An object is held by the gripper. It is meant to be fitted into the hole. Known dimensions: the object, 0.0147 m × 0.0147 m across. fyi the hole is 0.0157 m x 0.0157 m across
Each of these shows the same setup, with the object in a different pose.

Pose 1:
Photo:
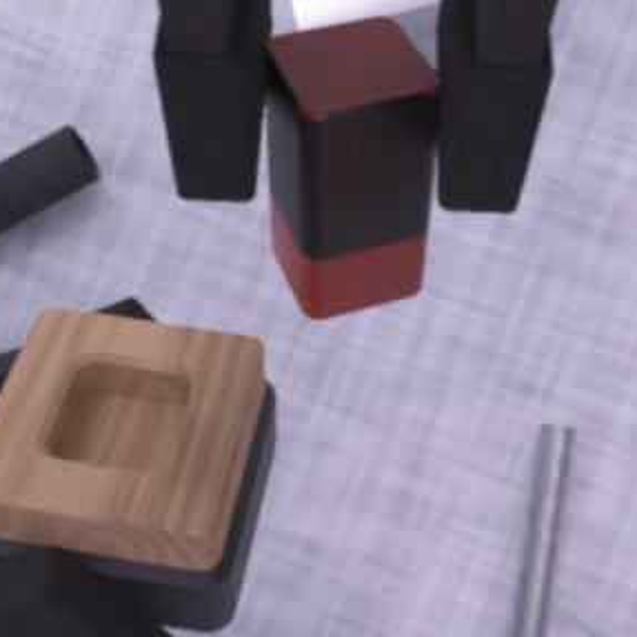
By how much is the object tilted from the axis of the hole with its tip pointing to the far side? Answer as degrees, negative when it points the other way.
-1
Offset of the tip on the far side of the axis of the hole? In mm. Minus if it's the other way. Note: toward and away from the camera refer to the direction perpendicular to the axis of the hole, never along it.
4.7
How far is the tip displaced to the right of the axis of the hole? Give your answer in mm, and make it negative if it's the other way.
28.1
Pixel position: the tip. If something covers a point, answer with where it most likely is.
[346, 268]
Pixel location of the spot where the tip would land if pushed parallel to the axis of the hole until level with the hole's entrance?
[338, 369]
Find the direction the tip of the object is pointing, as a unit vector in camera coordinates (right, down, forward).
[-0.01, 0.65, 0.76]
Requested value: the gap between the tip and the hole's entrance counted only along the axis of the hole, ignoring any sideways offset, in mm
18.4 mm

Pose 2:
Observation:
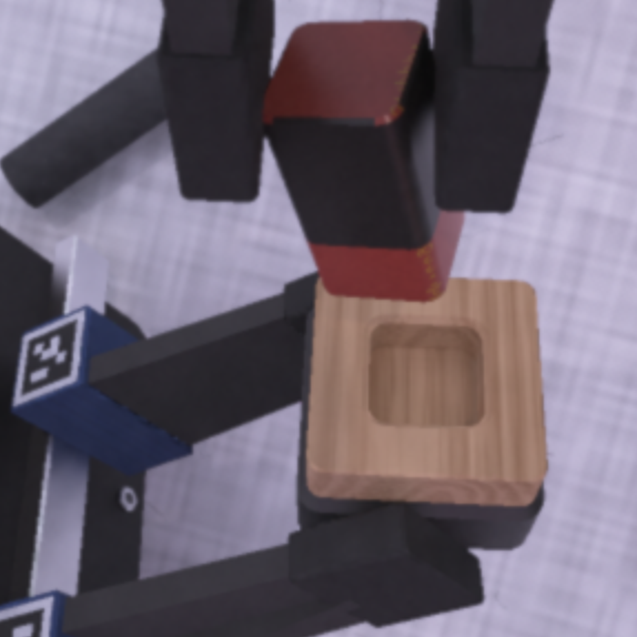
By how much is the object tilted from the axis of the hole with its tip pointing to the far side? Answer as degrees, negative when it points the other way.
-3
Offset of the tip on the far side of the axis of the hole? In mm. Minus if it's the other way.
2.0
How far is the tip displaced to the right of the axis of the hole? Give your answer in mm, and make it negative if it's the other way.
-6.2
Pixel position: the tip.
[395, 252]
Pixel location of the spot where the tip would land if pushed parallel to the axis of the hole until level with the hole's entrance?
[383, 350]
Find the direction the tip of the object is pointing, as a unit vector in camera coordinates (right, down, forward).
[0.24, 0.56, 0.79]
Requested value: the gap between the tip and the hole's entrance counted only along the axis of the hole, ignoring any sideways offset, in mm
22.8 mm

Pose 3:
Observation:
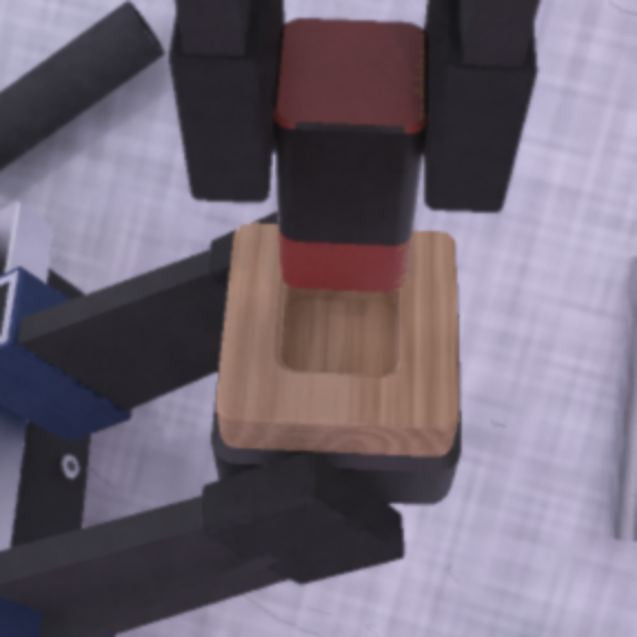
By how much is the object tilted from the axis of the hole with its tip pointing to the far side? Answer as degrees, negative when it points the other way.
0
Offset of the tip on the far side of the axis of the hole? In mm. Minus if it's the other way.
0.0
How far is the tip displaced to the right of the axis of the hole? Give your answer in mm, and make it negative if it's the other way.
0.0
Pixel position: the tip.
[344, 241]
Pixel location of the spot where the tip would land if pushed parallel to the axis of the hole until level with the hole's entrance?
[341, 319]
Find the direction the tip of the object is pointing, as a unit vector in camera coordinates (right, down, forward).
[-0.01, 0.50, 0.87]
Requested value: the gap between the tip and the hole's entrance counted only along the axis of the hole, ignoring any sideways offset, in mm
17.4 mm

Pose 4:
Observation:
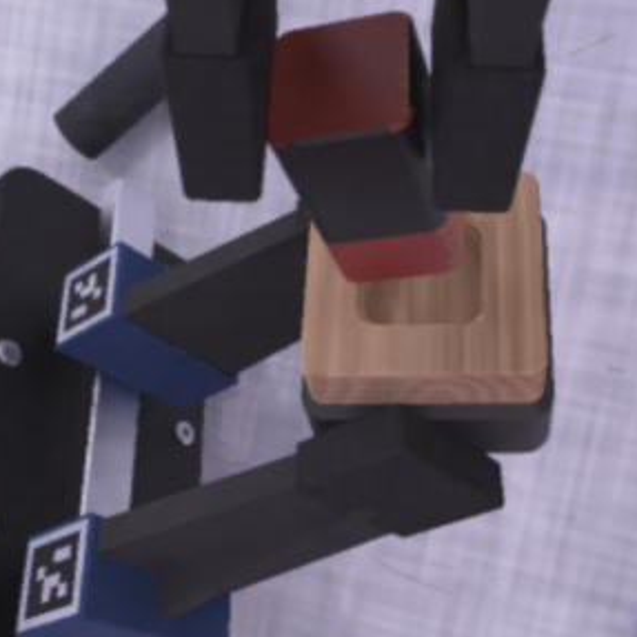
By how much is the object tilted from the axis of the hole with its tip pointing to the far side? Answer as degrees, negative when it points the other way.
2
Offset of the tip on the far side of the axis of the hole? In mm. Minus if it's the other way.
-2.8
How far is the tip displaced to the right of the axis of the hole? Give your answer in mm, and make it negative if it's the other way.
-2.0
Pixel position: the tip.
[402, 226]
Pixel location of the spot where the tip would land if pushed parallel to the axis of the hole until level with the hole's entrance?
[409, 288]
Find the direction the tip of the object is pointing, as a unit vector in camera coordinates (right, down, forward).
[0.28, 0.41, 0.87]
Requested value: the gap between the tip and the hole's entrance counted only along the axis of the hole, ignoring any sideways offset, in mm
14.1 mm
